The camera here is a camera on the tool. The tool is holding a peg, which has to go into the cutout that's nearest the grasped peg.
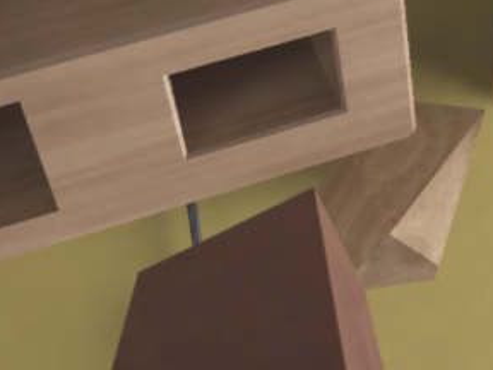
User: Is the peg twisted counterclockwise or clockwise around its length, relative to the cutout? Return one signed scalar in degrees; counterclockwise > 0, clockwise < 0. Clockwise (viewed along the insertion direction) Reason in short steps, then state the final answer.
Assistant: Across its tip, its midline runs from [163, 322] to [339, 237]
Matched to the cutout, that would run from [155, 299] to [346, 260]
So it's rolled about 14° counterclockwise
Answer: 14
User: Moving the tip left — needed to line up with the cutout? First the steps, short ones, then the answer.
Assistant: Tip at [250, 280], cutout at [259, 94]
Gap along the axis ≈ 51.9 mm
Pushed straight in, it lands at [202, 101]
Its miss has a component of 56.2 px left
Scale that way ≈ 4.08 px/mm
Offset = 56.2 / 4.08 = 13.8 mm
Answer: no
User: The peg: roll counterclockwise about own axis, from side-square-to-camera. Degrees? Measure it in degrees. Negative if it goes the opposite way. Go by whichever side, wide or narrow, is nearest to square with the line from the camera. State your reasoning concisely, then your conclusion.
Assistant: Across its tip, its midline runs from [163, 322] to [339, 237]
Square to the camera, that would run from [152, 278] to [349, 281]
So it's rolled about 27° counterclockwise
Answer: 27
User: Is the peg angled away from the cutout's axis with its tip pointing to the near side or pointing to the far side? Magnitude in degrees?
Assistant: 26° to the far side
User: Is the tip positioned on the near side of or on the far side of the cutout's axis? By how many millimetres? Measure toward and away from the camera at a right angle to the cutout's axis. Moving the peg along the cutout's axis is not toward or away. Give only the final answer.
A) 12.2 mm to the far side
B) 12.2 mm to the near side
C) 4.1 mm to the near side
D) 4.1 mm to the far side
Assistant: C
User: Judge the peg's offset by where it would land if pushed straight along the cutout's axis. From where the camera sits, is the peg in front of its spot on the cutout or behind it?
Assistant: in front
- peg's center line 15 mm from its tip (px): [250, 324]
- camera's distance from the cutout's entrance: 22.0 cm
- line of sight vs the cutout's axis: 42°
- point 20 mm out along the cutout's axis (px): [280, 151]
